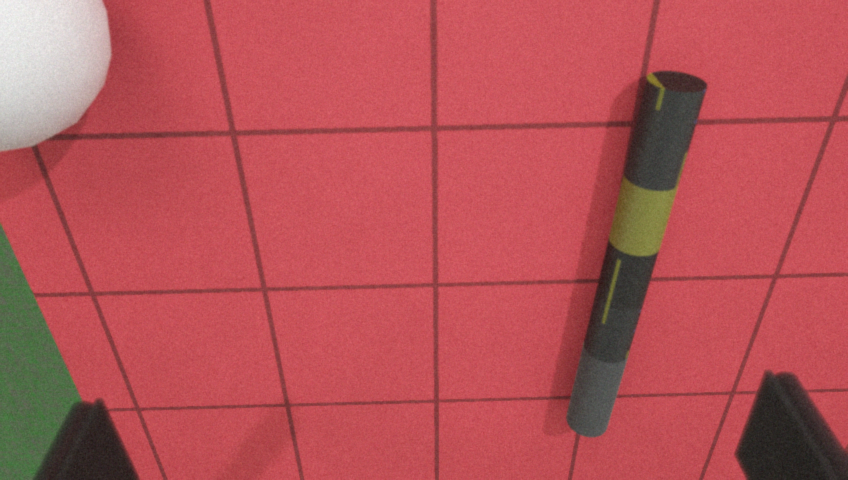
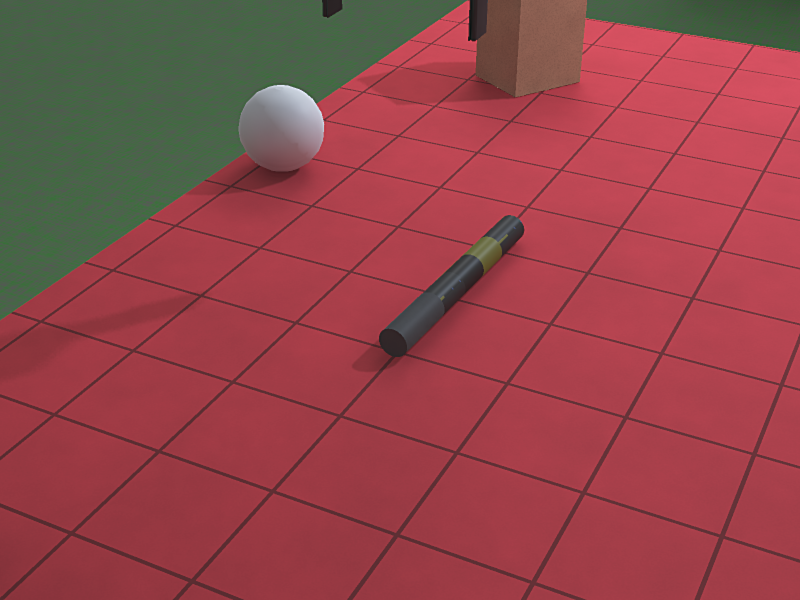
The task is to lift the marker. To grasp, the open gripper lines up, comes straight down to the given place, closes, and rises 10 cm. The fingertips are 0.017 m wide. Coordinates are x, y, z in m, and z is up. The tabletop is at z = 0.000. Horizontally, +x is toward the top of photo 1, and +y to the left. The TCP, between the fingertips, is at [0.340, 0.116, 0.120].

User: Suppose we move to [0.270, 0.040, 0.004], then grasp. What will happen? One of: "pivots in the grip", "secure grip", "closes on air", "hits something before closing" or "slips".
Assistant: secure grip

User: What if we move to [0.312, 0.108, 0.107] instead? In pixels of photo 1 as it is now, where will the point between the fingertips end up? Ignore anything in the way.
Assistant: [476, 468]
